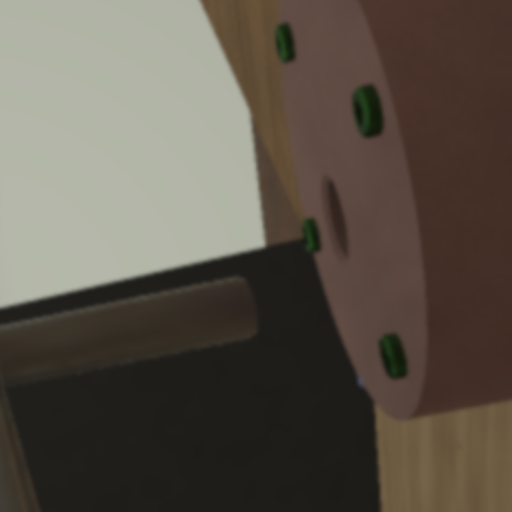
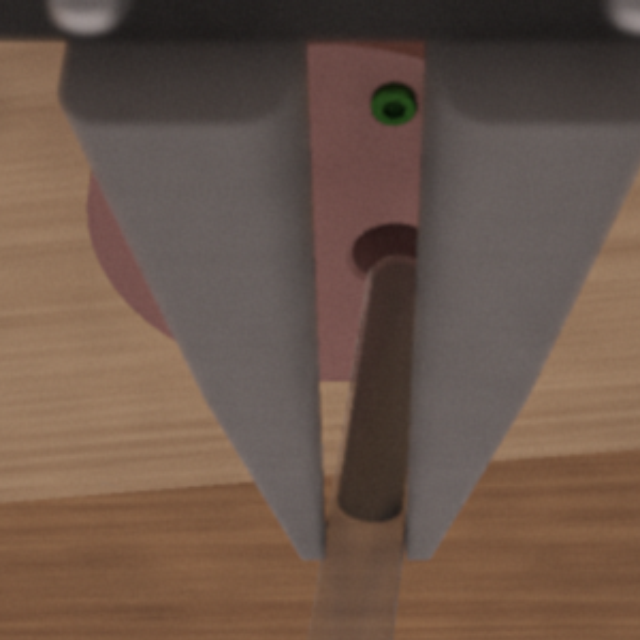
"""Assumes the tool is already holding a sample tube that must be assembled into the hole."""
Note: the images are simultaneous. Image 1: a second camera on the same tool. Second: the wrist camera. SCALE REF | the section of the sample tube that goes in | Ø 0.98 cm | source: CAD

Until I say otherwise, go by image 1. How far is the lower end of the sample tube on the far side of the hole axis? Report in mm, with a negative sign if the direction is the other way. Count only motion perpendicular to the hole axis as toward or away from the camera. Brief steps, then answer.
Image 1: tip at (248, 306), hole at (334, 220)
Image 2: tip at (401, 278), hole at (394, 257)
Let g be the gap along the axis, d the offset away from image 1's camera, and s the offset downward in image 1
s ≈ 10.5 mm
In image 1 it looks 15.0 mm out along the axis: 0.98 g + 0.19 d - 0.01 s = 15.0
In image 2 it looks 0.9 mm across the axis (right is positive): 0.66 d + 0.75 s = 0.9
Solving: g = 17.5 mm, d = -10.6 mm
Answer: -10.6

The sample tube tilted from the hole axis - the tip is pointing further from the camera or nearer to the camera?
further

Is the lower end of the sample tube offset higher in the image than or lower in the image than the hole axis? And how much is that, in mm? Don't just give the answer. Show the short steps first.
Tip at (248, 306), hole at (334, 220)
Gap along the axis ≈ 17.3 mm
Pushed straight in, it lands at (362, 281)
Its miss has a component of 65.8 px toward the bottom of the picture
Scale that way ≈ 6.27 px/mm
Offset = 65.8 / 6.27 = 10.5 mm
Answer: 10.5 mm lower

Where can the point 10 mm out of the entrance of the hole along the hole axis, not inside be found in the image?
(272, 234)

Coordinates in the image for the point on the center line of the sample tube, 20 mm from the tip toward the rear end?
(123, 332)

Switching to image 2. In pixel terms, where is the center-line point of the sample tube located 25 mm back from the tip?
(382, 411)

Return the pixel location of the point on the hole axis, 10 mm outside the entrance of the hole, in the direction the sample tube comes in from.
(395, 305)

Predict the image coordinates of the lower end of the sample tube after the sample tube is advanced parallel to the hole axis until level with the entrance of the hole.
(399, 189)

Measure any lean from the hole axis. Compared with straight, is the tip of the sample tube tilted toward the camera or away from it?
The tip is tilted 6° away from the camera.

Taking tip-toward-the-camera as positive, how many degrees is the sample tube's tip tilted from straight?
-6 degrees
